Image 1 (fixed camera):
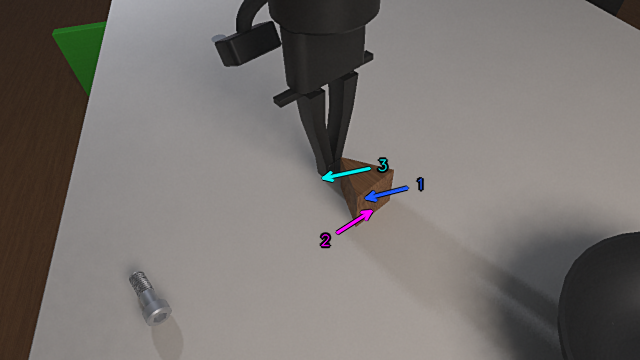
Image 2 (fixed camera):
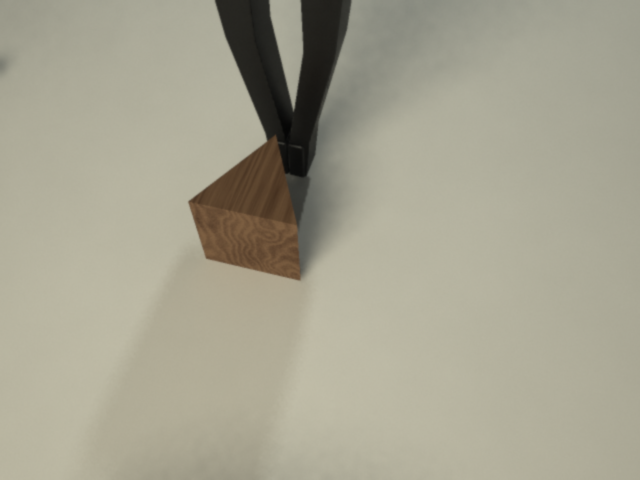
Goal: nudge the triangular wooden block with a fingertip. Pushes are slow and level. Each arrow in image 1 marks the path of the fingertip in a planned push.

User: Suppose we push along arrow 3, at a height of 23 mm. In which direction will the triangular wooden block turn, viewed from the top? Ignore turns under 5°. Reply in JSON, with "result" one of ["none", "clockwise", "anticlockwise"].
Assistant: {"result": "anticlockwise"}
